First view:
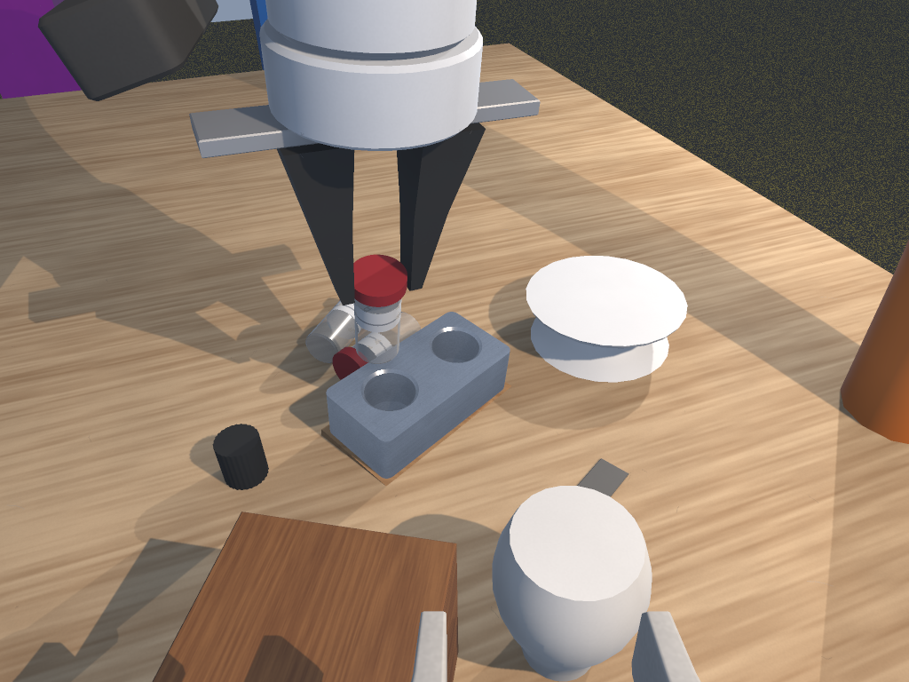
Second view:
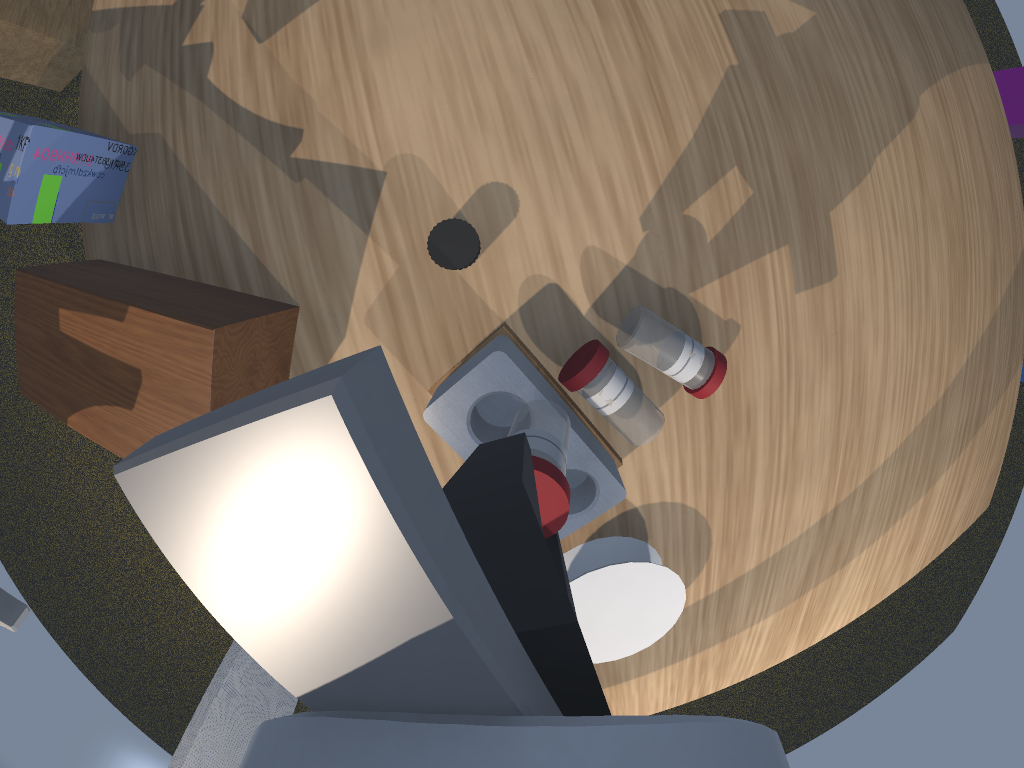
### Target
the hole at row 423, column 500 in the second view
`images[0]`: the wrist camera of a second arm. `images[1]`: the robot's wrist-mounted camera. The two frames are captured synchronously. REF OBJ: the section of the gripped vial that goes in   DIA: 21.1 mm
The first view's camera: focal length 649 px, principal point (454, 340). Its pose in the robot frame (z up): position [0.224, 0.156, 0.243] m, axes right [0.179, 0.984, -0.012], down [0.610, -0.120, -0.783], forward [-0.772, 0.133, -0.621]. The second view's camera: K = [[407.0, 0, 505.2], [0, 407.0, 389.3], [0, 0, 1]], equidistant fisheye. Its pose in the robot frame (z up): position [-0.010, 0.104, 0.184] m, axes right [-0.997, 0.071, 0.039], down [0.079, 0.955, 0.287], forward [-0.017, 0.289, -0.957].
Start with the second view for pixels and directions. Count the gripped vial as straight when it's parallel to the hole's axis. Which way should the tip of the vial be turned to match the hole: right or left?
Left
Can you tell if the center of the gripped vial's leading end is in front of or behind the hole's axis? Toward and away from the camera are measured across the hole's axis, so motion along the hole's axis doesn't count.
in front
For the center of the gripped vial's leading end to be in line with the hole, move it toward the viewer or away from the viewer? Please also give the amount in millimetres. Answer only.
away, 5.4 mm
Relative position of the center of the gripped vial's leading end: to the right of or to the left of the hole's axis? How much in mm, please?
right, 16.4 mm
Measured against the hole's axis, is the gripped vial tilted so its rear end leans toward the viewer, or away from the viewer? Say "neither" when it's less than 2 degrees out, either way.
neither
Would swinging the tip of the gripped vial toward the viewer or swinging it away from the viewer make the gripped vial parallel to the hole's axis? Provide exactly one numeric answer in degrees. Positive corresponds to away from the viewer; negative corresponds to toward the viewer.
1
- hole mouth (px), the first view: (390, 389)
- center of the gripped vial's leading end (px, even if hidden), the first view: (377, 347)
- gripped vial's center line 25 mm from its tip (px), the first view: (377, 314)
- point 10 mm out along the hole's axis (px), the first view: (389, 374)
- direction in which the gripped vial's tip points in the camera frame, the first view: [-0.10, 0.63, 0.77]
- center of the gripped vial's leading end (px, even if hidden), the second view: (542, 424)
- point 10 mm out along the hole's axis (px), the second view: (499, 434)
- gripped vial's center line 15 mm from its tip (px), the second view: (537, 443)
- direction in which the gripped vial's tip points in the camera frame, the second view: [0.19, -0.36, 0.91]
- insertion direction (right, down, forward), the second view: [0.04, -0.35, 0.94]
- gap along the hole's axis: 12.2 mm
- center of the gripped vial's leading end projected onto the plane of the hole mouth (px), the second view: (541, 411)
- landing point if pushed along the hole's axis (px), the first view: (377, 365)
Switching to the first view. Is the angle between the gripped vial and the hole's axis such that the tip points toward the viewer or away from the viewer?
away
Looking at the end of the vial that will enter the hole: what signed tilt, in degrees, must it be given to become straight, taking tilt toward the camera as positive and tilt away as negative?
9°
